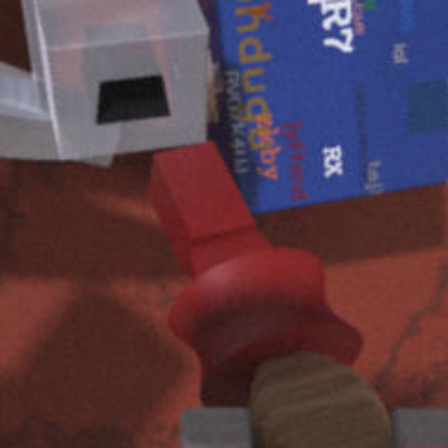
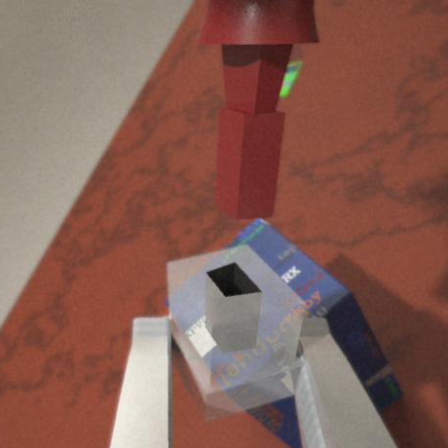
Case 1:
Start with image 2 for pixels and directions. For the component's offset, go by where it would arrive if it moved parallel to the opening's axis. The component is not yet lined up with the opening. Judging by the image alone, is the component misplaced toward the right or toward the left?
Toward the right
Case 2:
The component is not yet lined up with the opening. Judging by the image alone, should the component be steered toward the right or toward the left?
Toward the left
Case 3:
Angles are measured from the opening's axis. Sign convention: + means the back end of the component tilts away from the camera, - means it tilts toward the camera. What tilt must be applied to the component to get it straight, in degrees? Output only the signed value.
-8
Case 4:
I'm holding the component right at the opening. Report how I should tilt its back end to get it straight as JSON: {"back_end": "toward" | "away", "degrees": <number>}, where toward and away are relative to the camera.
{"back_end": "toward", "degrees": 8}
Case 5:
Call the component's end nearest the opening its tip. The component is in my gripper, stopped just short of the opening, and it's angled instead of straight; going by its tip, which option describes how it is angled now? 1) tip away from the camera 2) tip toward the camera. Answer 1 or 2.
2
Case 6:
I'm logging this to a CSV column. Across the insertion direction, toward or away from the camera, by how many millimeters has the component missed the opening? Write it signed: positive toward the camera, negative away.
-6.3
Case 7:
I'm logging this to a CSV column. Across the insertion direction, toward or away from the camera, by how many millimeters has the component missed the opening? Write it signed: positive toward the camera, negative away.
-6.3
